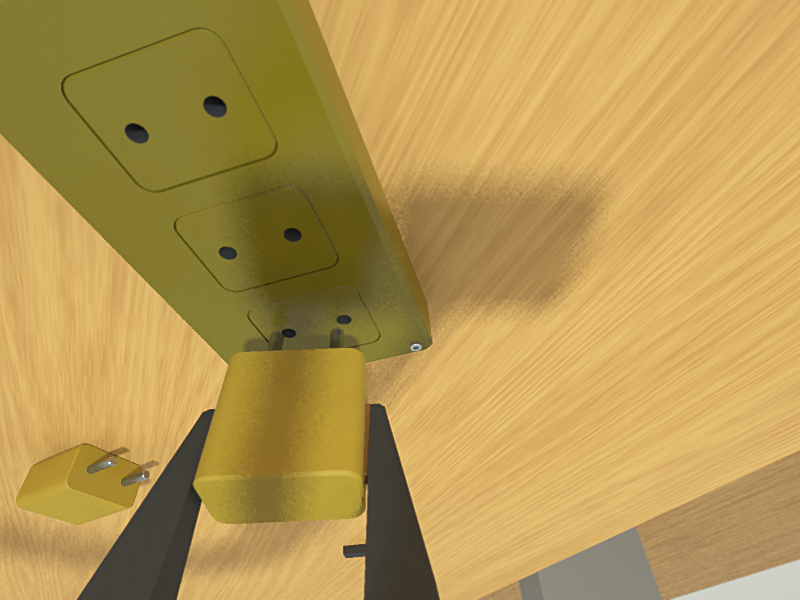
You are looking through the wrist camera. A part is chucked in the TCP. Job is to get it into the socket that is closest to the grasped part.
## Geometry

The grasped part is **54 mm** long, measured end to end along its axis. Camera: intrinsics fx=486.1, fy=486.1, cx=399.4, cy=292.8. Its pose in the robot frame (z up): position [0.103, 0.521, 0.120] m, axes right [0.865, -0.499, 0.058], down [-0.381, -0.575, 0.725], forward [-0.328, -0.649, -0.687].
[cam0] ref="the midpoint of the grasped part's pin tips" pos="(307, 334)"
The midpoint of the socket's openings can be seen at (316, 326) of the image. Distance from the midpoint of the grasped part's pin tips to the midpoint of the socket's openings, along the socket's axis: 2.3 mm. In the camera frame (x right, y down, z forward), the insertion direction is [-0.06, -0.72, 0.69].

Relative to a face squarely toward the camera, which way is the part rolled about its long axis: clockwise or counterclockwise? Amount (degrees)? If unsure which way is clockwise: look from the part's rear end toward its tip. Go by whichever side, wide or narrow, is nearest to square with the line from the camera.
Counterclockwise, 14°
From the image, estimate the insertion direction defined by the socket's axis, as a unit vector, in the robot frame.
[0.00, 0.00, -1.00]
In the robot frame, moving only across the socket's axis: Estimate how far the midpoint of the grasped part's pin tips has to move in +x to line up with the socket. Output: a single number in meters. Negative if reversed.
0.0027
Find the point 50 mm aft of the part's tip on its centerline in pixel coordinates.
(285, 484)
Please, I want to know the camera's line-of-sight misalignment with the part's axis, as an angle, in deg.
46°
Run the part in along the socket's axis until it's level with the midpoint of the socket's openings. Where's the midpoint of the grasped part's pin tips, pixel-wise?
(308, 328)
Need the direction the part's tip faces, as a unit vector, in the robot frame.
[-0.03, -0.09, -1.00]
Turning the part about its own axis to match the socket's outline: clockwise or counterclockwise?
Counterclockwise
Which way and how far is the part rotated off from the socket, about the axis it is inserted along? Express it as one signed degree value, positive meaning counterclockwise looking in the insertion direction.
-16°
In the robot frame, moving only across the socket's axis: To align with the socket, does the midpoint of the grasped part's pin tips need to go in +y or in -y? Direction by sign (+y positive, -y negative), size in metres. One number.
-0.0006
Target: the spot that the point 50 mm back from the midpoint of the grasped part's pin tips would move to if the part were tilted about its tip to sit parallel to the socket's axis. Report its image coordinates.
(292, 493)
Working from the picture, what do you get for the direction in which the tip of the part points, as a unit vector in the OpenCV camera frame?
[-0.04, -0.66, 0.75]
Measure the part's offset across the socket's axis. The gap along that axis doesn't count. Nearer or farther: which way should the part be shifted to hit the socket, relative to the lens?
Nearer
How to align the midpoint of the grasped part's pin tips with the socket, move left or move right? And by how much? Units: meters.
Right, 0.0025 m
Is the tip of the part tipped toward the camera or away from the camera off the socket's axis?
Away
